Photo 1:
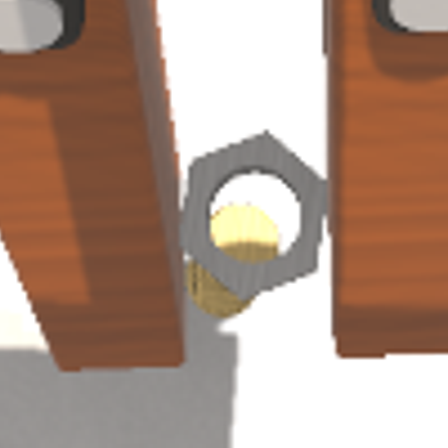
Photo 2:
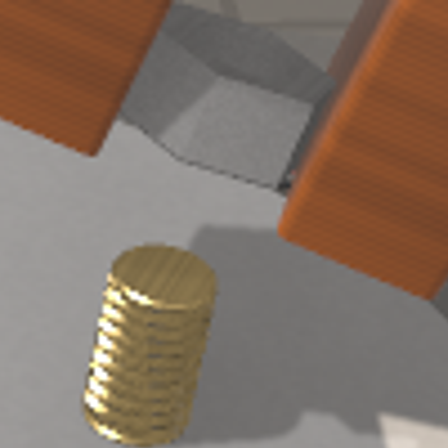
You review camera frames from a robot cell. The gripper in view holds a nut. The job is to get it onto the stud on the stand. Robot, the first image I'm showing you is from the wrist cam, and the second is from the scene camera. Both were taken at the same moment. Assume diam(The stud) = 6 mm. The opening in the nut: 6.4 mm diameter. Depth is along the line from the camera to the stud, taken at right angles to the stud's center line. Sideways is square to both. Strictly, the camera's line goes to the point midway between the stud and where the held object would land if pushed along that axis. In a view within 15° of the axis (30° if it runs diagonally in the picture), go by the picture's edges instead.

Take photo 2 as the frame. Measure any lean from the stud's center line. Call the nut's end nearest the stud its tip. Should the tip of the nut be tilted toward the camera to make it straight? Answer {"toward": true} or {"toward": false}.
{"toward": false}
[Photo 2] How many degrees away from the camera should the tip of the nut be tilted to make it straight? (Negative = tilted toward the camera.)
14.5°
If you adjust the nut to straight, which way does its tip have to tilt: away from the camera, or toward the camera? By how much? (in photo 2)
Away from the camera, 14.5 degrees
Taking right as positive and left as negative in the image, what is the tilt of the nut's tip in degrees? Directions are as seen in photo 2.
-12.1°
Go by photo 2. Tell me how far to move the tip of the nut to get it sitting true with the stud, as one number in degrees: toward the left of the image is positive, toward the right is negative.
-12.1°
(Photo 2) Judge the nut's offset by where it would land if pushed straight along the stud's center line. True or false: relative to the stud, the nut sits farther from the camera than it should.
True
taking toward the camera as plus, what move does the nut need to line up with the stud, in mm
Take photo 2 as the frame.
+1.3 mm
